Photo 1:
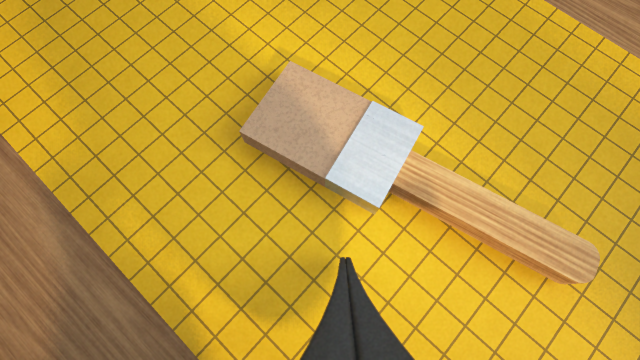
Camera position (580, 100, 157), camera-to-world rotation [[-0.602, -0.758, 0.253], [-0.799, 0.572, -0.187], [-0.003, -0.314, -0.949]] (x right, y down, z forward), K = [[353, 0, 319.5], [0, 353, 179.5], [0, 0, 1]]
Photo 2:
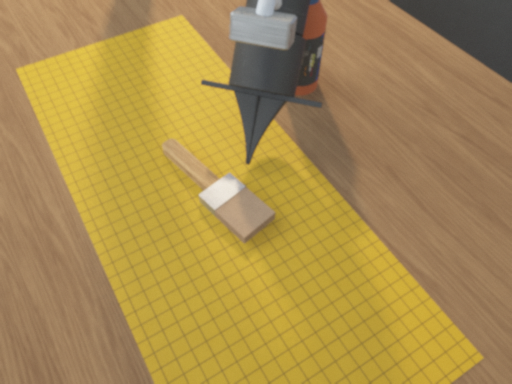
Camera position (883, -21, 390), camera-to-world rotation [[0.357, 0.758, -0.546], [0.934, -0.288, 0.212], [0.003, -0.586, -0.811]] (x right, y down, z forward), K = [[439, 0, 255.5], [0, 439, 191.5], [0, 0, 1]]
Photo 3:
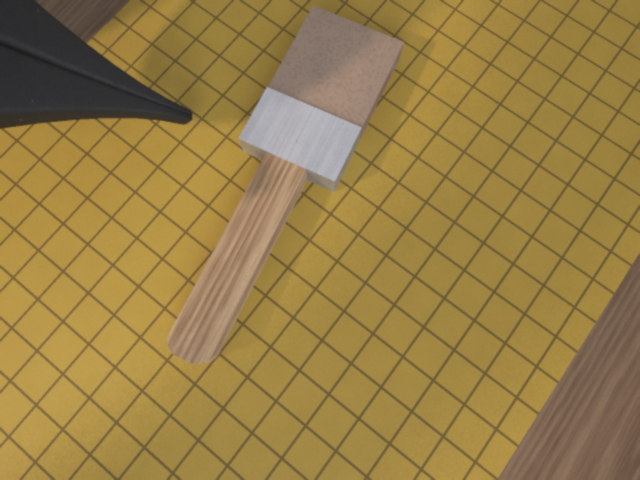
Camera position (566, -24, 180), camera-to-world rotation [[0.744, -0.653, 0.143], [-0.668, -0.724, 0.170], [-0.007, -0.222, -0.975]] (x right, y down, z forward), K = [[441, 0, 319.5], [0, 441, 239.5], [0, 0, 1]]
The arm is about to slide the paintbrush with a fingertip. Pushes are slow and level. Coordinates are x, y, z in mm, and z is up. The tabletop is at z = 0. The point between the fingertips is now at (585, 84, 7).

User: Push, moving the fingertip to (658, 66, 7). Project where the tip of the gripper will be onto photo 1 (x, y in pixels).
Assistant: (280, 114)

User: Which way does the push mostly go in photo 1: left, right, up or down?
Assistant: up

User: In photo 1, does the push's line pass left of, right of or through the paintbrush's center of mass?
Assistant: Left of it

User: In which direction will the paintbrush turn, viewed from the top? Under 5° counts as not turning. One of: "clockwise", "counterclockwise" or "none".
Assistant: clockwise
